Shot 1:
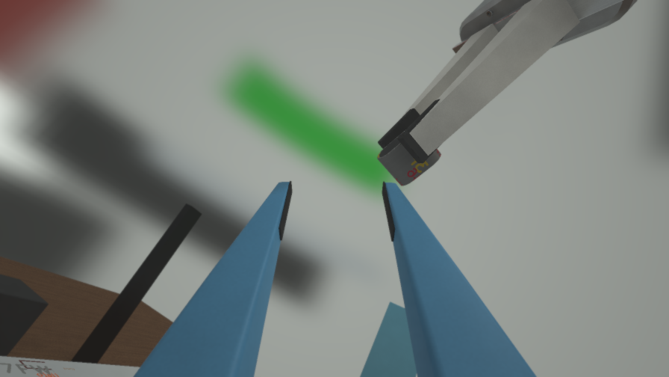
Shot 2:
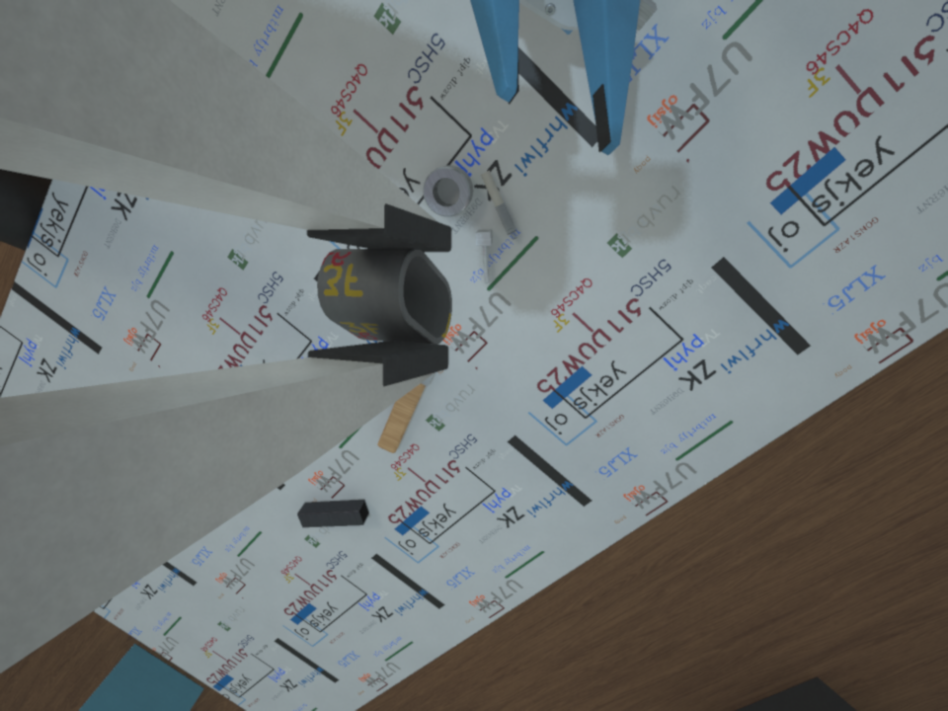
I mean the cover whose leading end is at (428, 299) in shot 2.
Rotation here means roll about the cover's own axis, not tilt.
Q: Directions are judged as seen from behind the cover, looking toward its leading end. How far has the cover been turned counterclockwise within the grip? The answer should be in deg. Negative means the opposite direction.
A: 23
